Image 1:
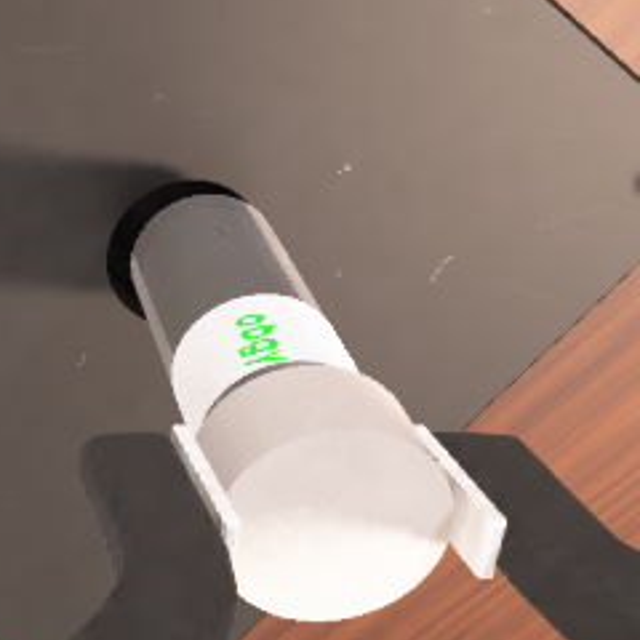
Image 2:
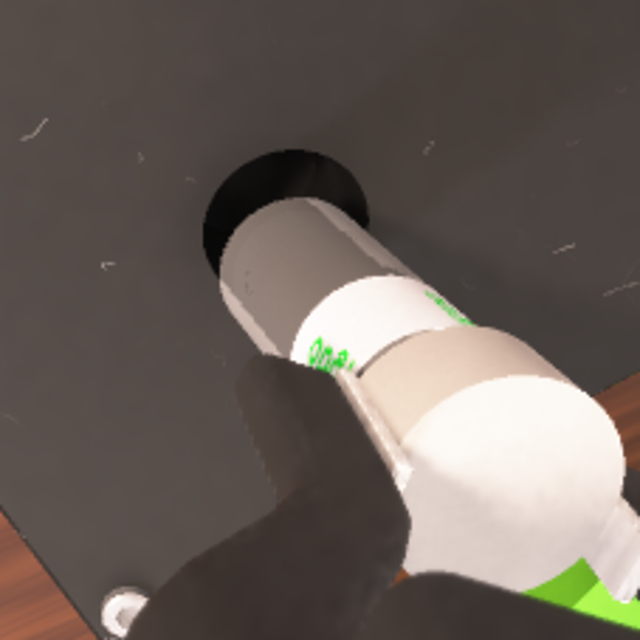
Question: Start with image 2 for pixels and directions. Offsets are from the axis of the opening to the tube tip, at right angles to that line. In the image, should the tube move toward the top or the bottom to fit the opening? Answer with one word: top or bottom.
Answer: top
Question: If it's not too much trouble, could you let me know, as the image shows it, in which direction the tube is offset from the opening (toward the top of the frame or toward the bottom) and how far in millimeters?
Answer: Toward the bottom of the frame, 2 mm
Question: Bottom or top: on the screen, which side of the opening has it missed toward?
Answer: bottom
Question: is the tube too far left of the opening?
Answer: yes
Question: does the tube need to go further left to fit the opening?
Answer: no
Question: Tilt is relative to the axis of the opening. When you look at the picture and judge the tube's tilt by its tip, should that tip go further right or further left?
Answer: The tip should go further right.
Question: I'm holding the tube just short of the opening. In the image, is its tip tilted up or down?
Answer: Down
